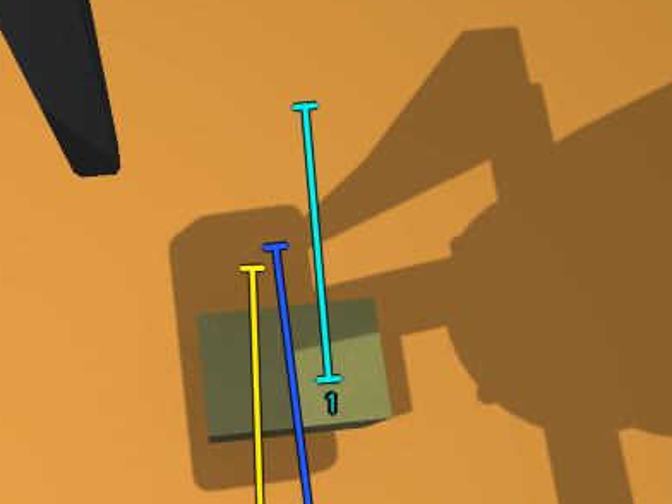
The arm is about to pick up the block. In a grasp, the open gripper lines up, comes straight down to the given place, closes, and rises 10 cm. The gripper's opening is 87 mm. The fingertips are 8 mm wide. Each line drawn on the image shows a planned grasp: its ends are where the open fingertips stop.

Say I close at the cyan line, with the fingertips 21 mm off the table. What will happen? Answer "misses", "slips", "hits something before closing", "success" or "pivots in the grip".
hits something before closing
